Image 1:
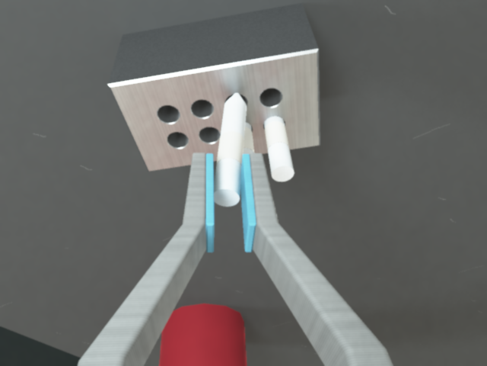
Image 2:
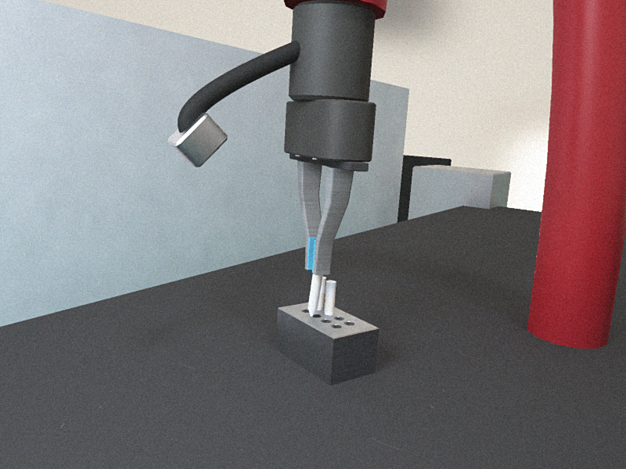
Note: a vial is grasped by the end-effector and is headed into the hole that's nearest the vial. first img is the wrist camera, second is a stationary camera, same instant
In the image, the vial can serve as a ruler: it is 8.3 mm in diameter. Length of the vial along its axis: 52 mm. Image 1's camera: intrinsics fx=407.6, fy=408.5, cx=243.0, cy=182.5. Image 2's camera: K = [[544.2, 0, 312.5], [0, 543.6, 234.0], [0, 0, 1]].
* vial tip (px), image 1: (236, 95)
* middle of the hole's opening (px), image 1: (236, 103)
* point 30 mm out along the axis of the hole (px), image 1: (240, 155)
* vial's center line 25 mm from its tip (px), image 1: (232, 138)
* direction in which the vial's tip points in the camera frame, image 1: [0.05, -0.75, 0.66]
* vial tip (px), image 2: (311, 316)
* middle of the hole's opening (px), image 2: (316, 315)
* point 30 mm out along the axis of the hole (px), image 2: (318, 281)
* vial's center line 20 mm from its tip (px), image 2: (314, 294)
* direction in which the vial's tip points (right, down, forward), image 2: [-0.14, 0.95, 0.27]
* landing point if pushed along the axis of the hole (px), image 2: (311, 316)
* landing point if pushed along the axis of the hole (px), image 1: (236, 94)
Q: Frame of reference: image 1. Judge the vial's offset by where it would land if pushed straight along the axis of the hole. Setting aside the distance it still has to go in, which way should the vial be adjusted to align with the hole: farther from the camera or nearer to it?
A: Farther
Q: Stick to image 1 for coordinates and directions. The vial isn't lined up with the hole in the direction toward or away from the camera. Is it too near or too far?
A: Too near
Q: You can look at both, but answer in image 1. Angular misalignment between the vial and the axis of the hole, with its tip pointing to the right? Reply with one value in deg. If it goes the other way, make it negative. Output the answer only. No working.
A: 7
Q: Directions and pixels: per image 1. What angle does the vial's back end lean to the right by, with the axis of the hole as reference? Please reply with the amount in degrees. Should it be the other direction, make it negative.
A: -7
